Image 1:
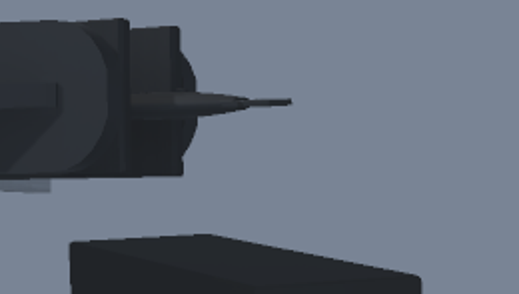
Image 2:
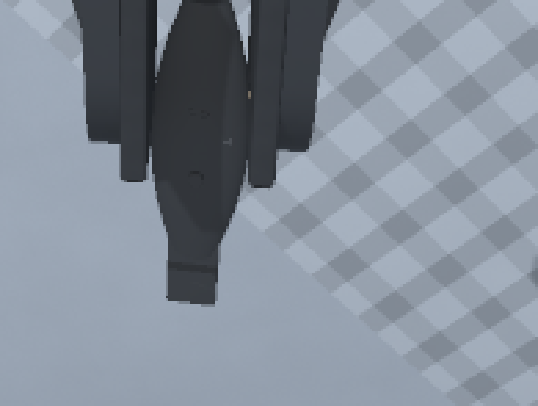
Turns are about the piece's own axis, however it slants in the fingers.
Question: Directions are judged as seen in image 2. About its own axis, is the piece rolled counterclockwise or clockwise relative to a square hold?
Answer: Clockwise
